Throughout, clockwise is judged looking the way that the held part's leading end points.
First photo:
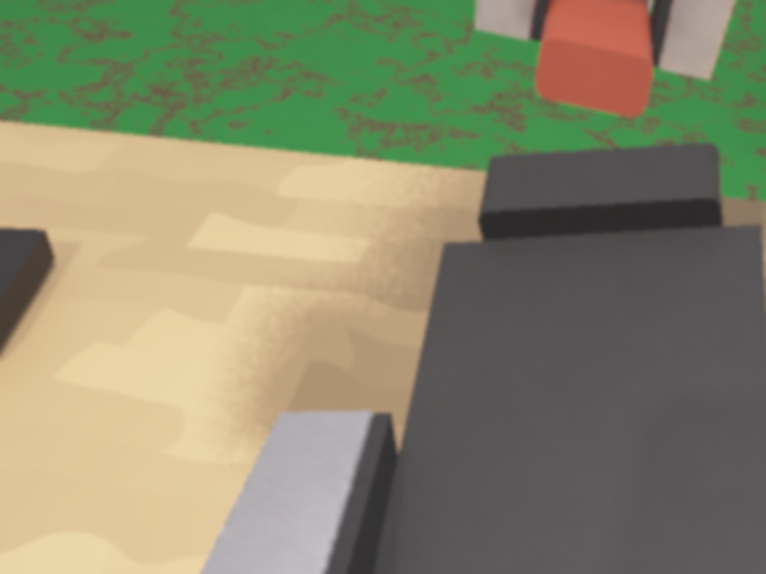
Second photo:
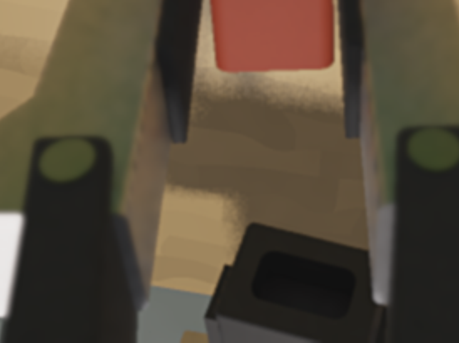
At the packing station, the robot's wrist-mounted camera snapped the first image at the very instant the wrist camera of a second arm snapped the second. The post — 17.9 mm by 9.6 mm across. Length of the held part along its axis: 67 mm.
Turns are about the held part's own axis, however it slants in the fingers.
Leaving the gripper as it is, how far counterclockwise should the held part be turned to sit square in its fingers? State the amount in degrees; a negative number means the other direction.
-4.5

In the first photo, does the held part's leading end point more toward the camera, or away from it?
Away

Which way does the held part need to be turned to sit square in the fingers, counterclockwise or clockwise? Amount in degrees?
4.5° clockwise
